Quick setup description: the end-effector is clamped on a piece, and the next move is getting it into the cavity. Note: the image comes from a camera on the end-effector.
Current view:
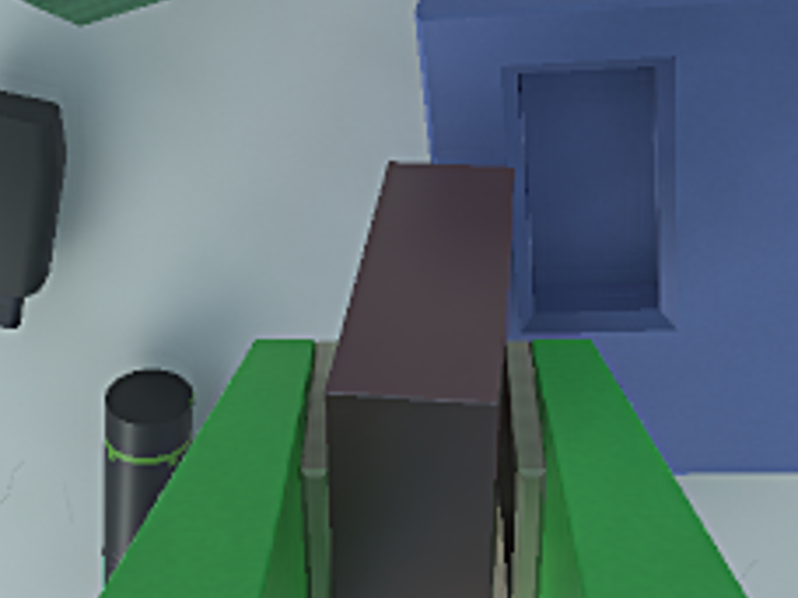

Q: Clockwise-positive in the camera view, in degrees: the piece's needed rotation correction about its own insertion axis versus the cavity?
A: -5.5°
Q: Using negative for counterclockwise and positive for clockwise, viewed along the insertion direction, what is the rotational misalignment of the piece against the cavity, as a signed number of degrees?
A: +5.5°
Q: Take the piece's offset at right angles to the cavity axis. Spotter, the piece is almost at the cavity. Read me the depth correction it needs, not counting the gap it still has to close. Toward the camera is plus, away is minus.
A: +7.0 mm
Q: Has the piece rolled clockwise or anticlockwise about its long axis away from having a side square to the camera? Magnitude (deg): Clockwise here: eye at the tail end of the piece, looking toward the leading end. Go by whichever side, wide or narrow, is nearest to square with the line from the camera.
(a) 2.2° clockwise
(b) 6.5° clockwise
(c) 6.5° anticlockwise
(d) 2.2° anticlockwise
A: c
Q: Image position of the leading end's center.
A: [449, 282]
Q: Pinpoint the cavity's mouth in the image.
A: [592, 204]
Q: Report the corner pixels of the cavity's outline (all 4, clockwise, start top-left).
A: [517, 80], [658, 72], [661, 318], [534, 322]
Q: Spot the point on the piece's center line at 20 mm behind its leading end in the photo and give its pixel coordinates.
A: [431, 408]
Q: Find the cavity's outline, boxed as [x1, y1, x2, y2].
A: [517, 72, 661, 322]
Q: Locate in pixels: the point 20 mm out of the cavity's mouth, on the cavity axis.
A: [601, 319]
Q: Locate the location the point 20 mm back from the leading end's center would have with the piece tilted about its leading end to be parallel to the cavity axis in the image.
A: [434, 411]
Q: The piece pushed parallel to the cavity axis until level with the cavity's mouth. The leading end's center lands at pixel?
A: [452, 257]
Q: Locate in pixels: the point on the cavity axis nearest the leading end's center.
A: [594, 229]
